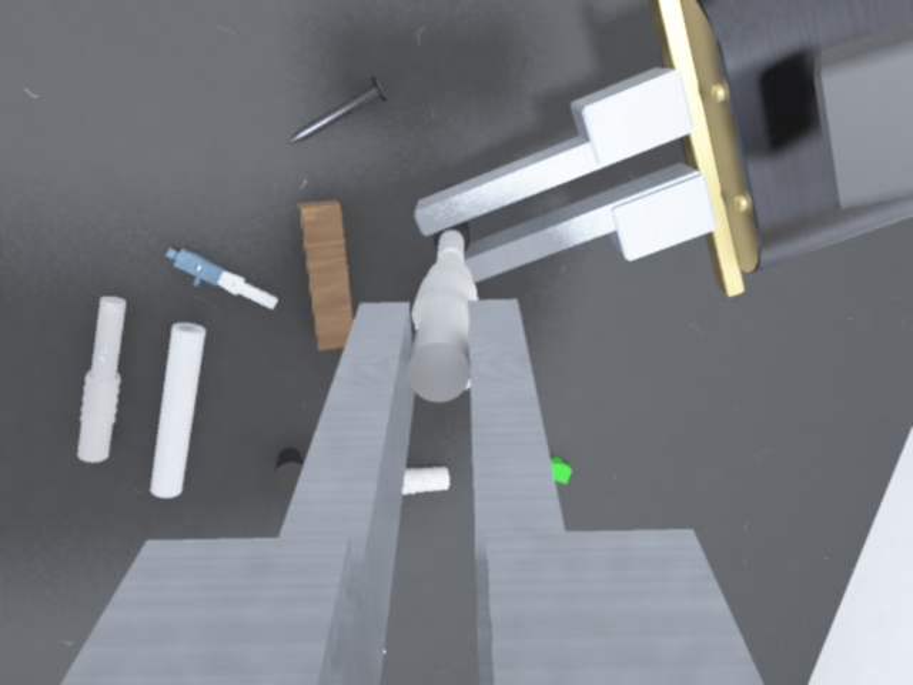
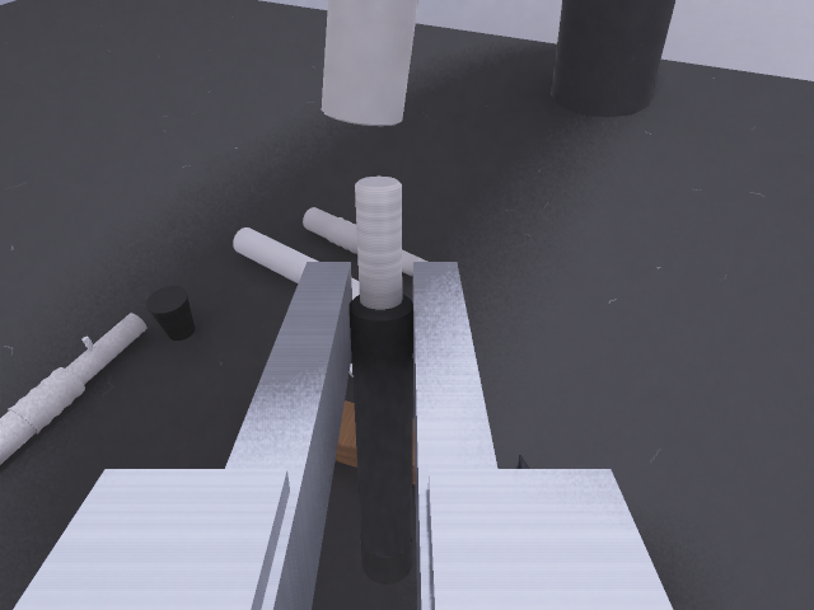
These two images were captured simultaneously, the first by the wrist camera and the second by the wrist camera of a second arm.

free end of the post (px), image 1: (450, 262)
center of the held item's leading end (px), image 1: (449, 281)
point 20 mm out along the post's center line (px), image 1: (449, 282)
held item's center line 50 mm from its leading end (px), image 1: (444, 322)
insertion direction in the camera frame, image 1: [0.01, -0.41, 0.91]
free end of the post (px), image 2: (378, 181)
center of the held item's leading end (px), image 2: (362, 115)
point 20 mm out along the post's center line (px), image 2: (375, 58)
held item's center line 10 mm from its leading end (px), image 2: (368, 51)
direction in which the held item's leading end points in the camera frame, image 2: [-0.14, 0.85, 0.50]
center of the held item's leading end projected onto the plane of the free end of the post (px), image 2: (364, 179)
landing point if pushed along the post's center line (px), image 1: (450, 270)
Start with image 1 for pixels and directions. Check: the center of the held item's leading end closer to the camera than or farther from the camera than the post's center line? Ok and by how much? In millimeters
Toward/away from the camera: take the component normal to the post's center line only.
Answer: farther, 2.8 mm
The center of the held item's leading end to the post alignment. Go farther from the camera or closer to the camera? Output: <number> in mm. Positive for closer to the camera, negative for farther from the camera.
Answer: 2.8
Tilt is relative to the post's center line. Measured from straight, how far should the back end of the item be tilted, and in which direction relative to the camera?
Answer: 9°, away from the camera
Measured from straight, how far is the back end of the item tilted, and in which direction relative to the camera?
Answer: 9°, toward the camera
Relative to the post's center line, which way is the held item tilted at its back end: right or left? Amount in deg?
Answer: left, 1°
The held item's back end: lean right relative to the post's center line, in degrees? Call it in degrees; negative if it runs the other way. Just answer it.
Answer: -1
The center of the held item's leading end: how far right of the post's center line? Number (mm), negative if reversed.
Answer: 0.0
